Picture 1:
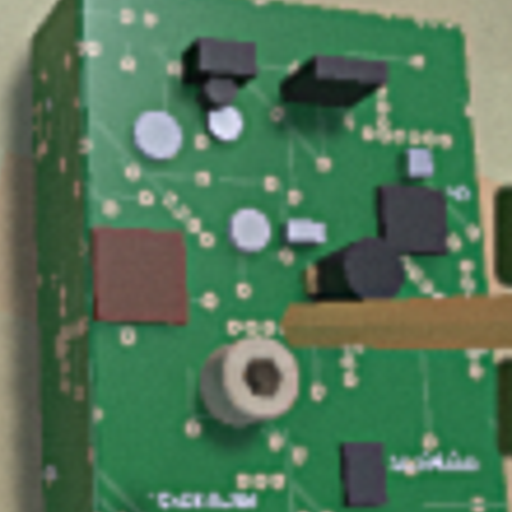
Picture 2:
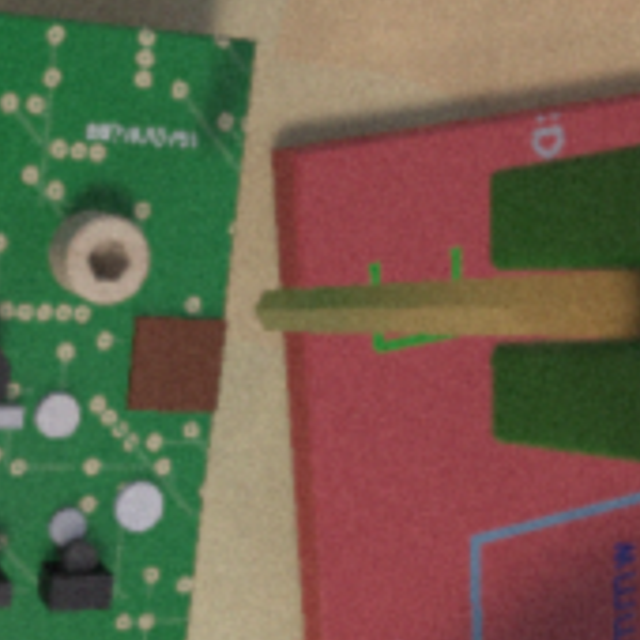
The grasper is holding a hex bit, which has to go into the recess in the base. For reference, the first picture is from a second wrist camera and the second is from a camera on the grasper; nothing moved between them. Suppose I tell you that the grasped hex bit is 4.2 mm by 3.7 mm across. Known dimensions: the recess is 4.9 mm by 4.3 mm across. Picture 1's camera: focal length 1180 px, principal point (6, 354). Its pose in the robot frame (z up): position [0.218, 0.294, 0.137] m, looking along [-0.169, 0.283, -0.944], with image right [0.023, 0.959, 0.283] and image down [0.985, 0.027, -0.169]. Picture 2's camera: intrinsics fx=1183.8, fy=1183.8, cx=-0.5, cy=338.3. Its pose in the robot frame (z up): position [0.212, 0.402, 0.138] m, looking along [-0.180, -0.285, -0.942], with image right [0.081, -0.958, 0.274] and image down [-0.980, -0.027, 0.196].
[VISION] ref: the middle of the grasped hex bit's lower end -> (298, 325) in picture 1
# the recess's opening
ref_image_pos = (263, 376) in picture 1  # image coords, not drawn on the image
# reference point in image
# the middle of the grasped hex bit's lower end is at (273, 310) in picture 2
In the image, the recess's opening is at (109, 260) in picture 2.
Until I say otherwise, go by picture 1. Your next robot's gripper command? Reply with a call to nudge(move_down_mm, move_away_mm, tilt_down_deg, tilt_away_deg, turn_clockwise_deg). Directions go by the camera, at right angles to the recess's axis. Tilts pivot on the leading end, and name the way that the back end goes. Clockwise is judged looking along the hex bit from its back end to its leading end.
nudge(3.6, 6.9, -10, 3, 3)
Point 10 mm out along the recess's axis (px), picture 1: (312, 361)
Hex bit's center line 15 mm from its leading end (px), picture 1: (400, 323)
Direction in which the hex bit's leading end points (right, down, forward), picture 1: [-0.28, -0.01, 0.96]
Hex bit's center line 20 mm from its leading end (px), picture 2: (413, 307)
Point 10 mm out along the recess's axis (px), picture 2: (147, 274)
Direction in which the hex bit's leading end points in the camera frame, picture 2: [-0.28, -0.01, 0.96]
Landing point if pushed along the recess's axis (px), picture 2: (176, 276)
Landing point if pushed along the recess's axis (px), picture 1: (197, 363)
